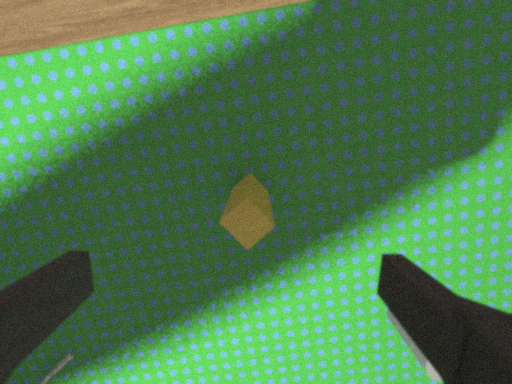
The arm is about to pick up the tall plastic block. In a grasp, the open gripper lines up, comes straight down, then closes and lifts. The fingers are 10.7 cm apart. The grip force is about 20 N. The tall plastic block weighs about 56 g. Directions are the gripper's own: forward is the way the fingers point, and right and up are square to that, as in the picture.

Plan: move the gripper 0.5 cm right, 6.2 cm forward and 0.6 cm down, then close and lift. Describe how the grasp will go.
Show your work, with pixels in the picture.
Open fingertips: [163, 228] and [338, 229]
Their height above the table: 10.6 cm
Way in: clear.
Between the pads: nothing. They close 0.6 cm short of it.
Answer: The fingers miss it, and close on air.
